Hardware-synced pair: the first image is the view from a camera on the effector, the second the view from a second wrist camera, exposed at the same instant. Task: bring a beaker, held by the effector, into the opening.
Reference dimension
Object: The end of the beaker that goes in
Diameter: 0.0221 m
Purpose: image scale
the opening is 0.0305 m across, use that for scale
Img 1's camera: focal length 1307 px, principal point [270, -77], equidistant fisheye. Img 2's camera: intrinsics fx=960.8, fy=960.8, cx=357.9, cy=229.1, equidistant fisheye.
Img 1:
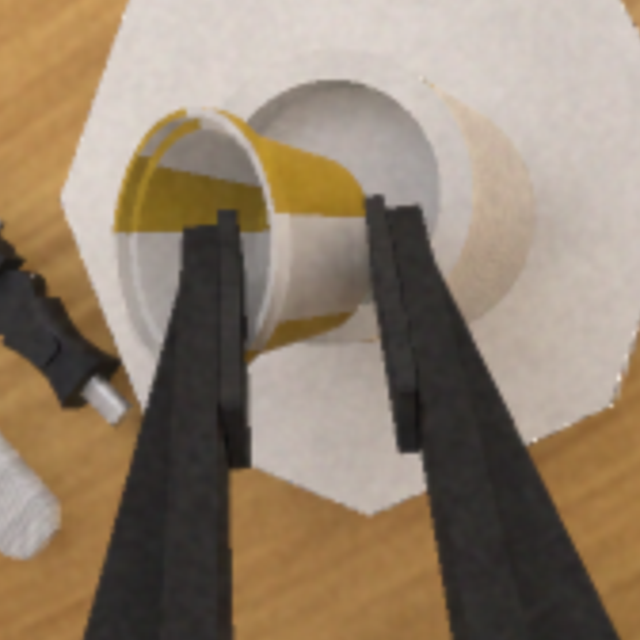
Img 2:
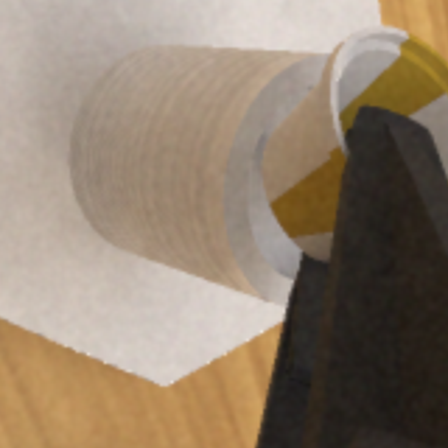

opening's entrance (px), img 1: [326, 195]
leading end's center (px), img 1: [313, 245]
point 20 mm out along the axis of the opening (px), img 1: [268, 181]
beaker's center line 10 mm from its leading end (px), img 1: [250, 245]
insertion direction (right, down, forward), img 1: [0.37, 0.27, 0.89]
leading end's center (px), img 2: [324, 190]
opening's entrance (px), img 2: [325, 183]
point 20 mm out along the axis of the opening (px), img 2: [428, 204]
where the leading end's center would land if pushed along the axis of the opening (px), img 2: [292, 184]
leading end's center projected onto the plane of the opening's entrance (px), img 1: [331, 247]

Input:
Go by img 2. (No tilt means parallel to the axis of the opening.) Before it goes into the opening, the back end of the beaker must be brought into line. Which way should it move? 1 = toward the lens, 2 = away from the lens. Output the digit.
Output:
2

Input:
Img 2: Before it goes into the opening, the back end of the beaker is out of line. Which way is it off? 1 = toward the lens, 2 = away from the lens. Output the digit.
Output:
1

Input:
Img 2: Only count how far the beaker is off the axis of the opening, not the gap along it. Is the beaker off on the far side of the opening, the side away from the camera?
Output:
No

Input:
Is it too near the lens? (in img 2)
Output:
Yes

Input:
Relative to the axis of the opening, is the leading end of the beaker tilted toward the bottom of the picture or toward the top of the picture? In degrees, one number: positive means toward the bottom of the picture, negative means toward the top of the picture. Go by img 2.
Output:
29

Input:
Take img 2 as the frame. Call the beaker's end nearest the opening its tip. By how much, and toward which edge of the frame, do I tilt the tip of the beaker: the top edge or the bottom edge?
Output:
29° toward the top edge
